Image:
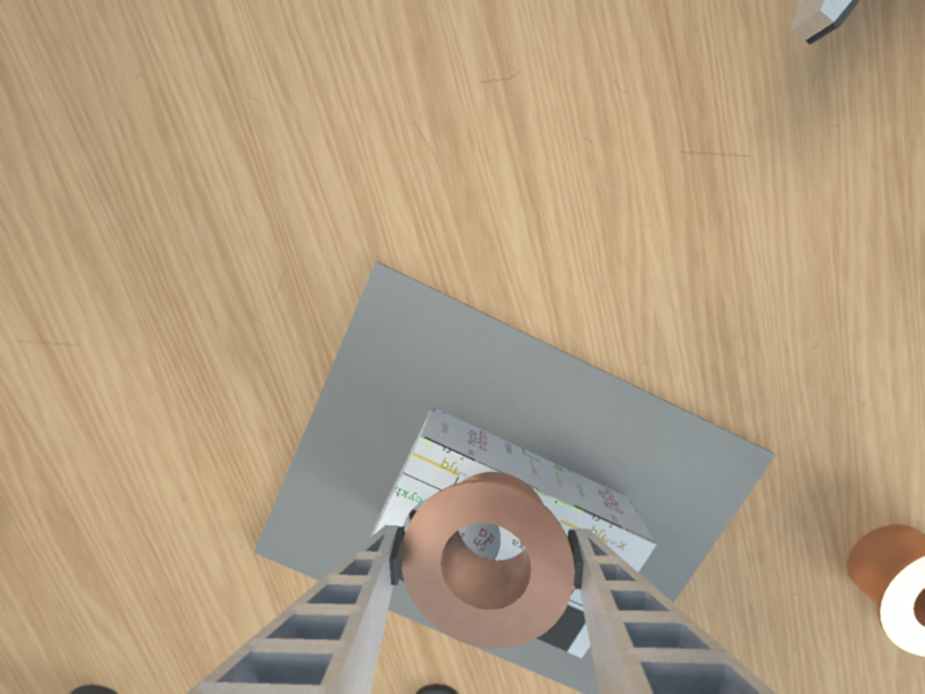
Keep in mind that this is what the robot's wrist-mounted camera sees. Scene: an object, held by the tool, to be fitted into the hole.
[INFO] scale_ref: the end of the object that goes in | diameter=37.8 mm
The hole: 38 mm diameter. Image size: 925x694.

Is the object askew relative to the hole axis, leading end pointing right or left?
right

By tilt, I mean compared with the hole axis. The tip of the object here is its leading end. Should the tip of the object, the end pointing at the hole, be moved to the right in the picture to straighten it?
No

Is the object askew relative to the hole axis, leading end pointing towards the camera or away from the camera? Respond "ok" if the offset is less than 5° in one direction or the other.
away

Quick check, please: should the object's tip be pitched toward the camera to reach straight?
Yes

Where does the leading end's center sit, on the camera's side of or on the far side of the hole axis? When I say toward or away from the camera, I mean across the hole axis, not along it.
camera's side

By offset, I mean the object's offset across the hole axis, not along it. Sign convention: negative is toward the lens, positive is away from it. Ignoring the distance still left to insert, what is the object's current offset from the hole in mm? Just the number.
-14.4

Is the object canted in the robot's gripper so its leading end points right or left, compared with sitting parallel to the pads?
right
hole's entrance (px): (451, 538)
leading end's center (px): (494, 523)
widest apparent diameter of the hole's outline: 99 px
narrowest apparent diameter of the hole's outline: 87 px
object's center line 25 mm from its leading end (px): (485, 564)
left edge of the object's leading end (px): (442, 517)
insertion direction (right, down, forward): [0.03, -0.22, 0.98]
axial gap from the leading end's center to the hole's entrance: 1.04 cm
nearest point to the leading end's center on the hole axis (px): (448, 556)
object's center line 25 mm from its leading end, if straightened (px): (496, 574)
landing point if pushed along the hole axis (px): (494, 507)
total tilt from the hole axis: 10°
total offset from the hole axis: 2.13 cm
